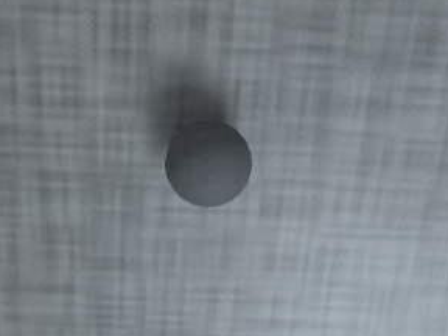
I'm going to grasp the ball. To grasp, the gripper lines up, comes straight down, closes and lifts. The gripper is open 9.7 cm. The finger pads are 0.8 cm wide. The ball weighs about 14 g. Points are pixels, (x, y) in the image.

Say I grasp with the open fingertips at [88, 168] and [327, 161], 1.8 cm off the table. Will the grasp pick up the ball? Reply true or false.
true
